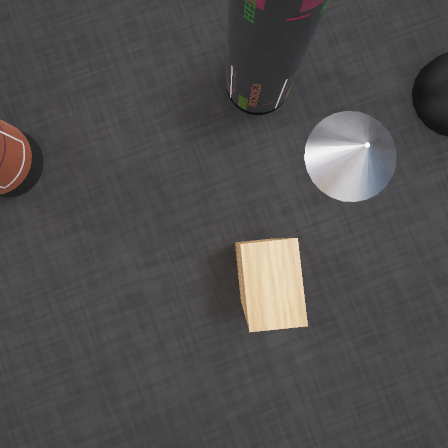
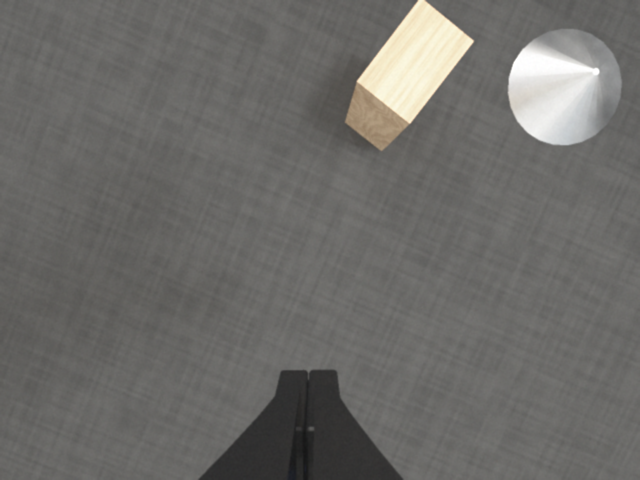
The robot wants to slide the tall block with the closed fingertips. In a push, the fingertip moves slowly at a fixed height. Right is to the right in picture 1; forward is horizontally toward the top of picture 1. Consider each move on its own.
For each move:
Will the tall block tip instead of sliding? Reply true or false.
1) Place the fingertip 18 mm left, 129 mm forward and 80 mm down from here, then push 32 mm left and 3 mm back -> true
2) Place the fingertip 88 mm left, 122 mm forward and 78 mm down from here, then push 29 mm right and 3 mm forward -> true
